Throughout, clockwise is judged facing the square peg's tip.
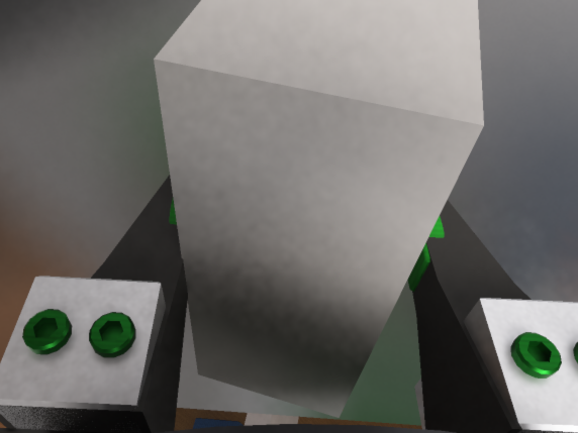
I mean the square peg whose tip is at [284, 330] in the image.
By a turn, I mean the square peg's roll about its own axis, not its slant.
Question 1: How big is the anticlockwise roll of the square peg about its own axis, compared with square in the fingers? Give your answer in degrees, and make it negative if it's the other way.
14.2
